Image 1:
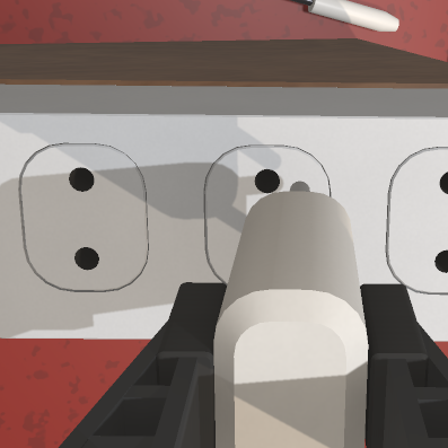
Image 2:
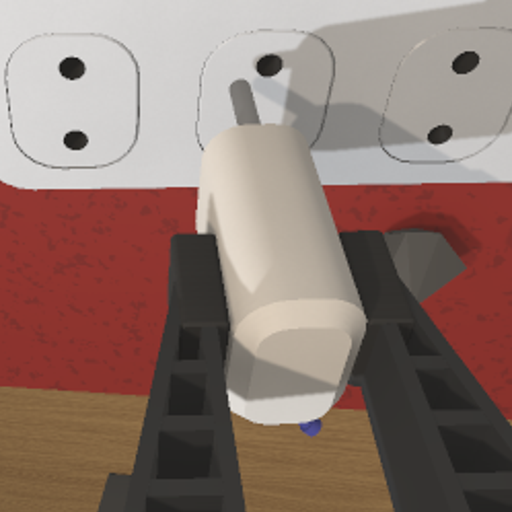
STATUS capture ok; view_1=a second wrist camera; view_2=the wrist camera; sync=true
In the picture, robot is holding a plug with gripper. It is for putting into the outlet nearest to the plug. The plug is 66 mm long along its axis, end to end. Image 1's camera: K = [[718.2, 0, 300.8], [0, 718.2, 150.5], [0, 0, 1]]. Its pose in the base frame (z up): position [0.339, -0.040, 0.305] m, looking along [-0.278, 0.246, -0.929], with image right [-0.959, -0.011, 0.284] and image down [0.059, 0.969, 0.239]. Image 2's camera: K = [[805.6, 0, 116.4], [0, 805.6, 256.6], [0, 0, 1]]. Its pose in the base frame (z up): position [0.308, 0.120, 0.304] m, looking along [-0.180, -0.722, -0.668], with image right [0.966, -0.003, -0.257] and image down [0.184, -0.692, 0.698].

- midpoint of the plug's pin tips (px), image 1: (299, 231)
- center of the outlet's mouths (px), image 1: (267, 221)
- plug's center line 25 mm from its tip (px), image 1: (296, 279)
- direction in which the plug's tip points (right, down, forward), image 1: [0.02, -0.24, 0.97]
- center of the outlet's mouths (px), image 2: (263, 103)
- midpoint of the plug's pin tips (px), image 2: (234, 124)
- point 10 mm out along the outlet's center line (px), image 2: (270, 131)
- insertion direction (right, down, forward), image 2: [-0.02, -0.72, 0.69]
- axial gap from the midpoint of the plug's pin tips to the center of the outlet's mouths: 7.2 mm
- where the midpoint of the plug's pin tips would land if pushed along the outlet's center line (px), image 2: (230, 104)
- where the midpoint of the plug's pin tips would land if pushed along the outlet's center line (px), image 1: (299, 220)
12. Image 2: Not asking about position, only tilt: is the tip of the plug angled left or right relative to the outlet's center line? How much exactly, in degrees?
1° left
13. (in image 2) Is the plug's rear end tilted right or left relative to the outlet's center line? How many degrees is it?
1° right
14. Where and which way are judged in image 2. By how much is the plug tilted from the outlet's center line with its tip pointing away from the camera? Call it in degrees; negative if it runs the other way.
0
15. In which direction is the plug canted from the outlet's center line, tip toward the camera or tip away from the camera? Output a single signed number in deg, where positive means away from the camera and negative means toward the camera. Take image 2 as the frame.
0
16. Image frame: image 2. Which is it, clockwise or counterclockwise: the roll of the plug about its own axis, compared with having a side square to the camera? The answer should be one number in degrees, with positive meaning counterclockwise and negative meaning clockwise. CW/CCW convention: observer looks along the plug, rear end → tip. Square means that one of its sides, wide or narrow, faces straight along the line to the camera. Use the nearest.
-16
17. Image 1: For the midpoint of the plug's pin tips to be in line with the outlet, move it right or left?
left
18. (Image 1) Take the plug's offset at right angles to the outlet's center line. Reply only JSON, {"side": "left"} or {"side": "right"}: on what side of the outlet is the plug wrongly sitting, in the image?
{"side": "right"}
